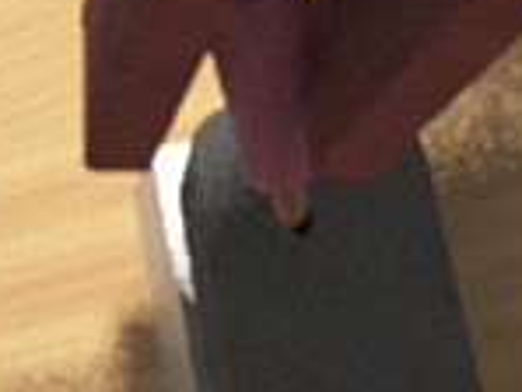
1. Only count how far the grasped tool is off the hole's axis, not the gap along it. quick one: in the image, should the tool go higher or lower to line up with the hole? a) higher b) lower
a

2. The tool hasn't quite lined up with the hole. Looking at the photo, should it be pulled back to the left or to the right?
It should be pulled back to the right.

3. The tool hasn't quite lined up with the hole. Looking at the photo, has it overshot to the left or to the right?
It has overshot to the left.

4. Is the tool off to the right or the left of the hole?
It's off to the left.

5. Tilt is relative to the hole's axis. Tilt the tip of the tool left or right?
Left
